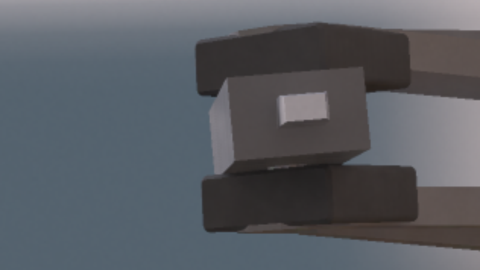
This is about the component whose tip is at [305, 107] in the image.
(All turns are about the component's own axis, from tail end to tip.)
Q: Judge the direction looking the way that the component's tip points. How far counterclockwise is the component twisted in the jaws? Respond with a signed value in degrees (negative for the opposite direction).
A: -2.5
